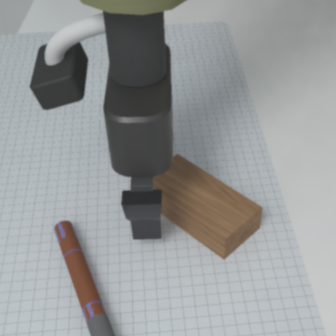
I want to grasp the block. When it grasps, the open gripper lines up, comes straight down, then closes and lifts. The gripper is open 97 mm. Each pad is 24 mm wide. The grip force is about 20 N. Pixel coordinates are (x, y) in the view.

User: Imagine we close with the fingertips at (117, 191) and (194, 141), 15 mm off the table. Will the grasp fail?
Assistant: Yes.
